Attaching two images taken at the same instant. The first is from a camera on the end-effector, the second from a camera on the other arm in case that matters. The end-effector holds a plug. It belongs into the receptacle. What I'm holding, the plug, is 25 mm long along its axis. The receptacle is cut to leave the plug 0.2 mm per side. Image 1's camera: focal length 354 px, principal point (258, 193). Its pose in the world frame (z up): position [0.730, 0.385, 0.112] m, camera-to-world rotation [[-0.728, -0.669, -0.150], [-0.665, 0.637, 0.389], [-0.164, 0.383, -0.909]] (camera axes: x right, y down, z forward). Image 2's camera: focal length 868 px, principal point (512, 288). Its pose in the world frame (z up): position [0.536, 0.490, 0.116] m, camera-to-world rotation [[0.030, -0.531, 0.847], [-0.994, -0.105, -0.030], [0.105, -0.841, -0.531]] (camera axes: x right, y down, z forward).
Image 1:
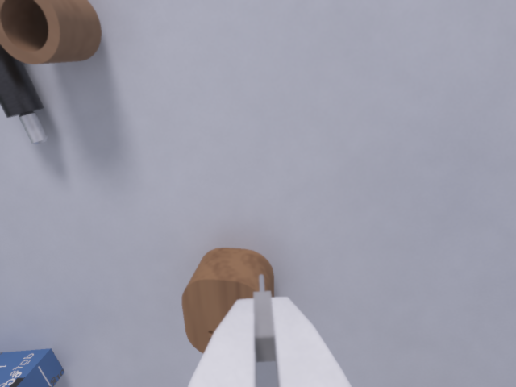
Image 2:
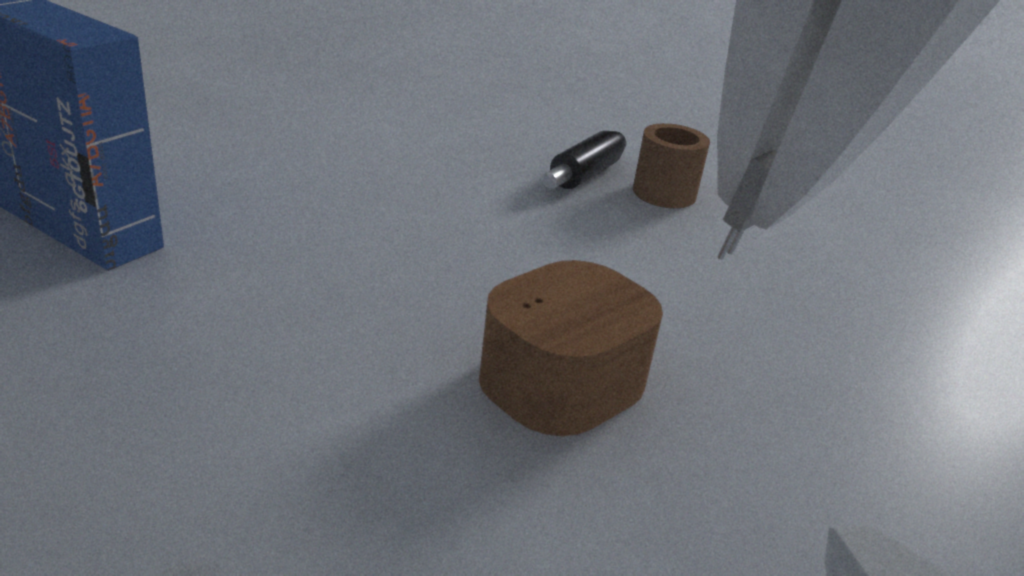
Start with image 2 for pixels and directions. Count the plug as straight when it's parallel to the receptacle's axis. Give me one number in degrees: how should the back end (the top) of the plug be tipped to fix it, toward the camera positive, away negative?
-7°

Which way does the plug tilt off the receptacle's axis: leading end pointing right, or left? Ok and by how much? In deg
Left, 8°

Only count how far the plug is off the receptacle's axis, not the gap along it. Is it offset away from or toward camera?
Away

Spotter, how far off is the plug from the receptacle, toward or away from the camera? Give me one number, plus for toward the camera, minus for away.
-16 mm
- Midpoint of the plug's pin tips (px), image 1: (261, 281)
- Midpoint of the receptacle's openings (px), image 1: (211, 336)
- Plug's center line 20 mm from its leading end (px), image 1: (264, 334)
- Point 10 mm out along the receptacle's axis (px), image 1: (202, 358)
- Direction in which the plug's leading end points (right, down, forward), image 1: [-0.03, -0.40, 0.92]
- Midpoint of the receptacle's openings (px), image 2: (532, 302)
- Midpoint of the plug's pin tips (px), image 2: (725, 255)
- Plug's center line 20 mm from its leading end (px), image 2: (762, 178)
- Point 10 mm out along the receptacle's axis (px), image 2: (538, 261)
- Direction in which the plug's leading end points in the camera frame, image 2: [-0.22, 0.73, 0.64]
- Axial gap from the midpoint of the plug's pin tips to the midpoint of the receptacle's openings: 11 mm
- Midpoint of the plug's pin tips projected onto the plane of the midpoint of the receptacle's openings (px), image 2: (712, 299)
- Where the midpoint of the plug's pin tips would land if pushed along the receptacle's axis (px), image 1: (267, 259)
